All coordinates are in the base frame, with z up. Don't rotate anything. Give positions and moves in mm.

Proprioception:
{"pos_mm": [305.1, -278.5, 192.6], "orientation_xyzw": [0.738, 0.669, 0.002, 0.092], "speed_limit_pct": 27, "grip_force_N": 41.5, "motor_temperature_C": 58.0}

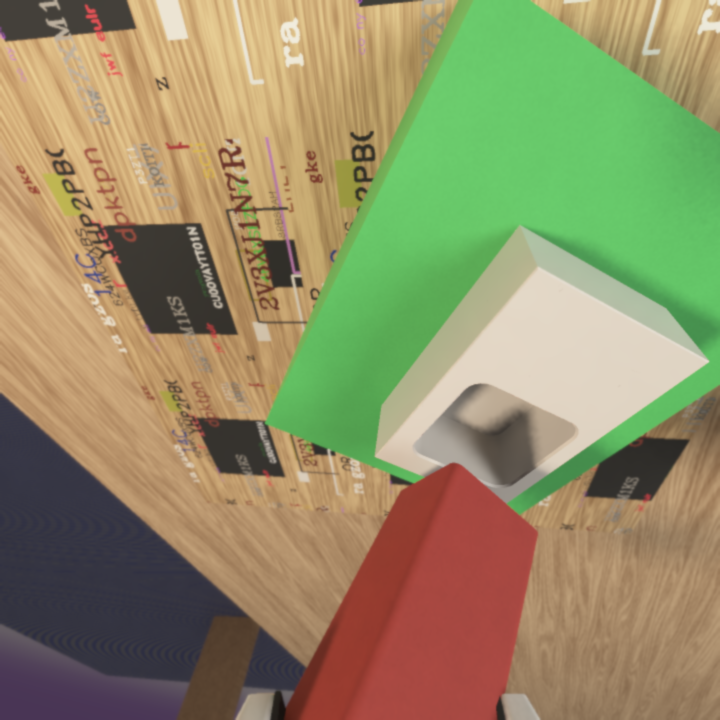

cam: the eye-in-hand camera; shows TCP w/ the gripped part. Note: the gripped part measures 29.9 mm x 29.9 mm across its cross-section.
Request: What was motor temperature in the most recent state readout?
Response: 58.0 C
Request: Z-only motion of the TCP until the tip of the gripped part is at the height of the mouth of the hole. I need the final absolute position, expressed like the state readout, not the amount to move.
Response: [305.1, -278.5, 179.9]
